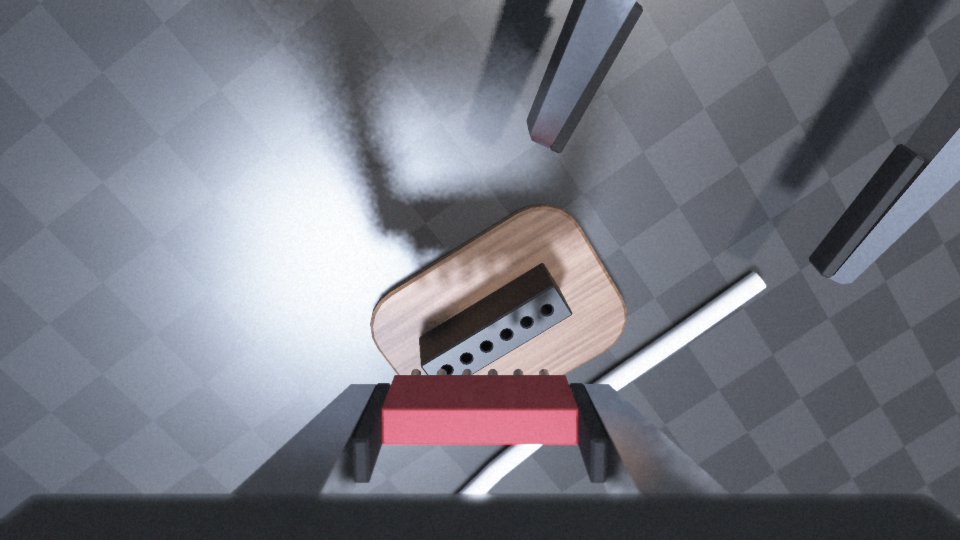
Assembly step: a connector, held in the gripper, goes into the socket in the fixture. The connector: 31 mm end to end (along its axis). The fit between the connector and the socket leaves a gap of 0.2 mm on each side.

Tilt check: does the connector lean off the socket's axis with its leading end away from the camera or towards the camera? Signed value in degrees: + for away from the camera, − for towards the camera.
14

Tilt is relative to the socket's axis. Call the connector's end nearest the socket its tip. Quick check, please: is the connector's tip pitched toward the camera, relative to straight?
No

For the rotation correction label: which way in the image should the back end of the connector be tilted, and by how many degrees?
Right, 3°

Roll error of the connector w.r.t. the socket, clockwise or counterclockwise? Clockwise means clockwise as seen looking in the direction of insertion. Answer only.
clockwise

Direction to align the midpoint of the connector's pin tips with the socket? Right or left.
right

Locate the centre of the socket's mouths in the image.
(496, 340)

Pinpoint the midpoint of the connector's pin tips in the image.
(479, 373)

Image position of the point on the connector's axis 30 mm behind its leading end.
(479, 425)

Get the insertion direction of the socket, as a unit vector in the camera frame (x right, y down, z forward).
[-0.10, -0.36, 0.93]

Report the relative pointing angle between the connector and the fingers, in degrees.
0 degrees

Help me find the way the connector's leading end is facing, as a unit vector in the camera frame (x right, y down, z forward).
[0.00, -0.15, 0.99]

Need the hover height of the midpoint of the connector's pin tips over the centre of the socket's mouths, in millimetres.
13.4 mm

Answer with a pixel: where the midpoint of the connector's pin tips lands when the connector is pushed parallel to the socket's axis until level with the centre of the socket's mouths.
(473, 343)
